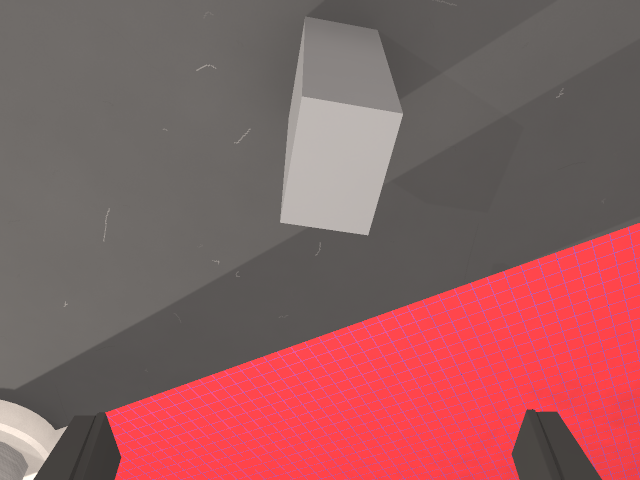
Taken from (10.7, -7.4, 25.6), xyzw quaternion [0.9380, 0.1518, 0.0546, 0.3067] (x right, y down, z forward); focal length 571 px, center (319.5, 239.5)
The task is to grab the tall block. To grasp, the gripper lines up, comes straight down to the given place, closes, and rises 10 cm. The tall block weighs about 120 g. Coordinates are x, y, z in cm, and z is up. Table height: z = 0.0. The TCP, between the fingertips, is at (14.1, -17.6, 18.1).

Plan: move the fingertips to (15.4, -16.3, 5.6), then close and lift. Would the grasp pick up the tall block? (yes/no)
yes

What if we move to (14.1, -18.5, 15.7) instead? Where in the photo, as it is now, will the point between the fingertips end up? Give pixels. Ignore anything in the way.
(304, 374)

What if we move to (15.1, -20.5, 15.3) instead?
(317, 416)
